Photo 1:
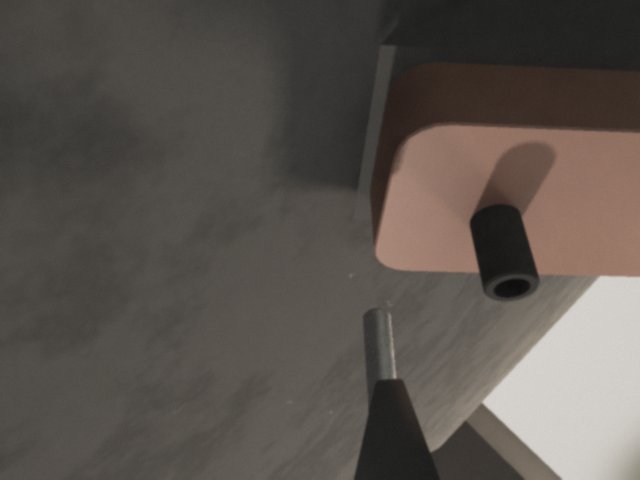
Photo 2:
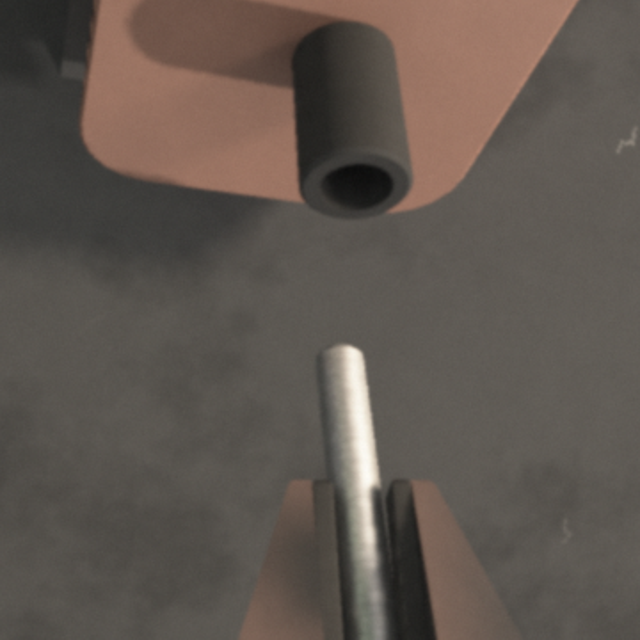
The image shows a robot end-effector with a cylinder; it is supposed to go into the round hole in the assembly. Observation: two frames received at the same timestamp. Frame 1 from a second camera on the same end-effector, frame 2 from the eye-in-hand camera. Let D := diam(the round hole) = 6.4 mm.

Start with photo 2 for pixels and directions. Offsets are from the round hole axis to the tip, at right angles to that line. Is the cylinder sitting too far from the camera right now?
Yes

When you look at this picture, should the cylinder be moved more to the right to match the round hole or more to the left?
right

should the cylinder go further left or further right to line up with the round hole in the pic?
further right

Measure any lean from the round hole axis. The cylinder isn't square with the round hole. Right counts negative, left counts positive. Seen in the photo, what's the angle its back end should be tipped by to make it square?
2.0°
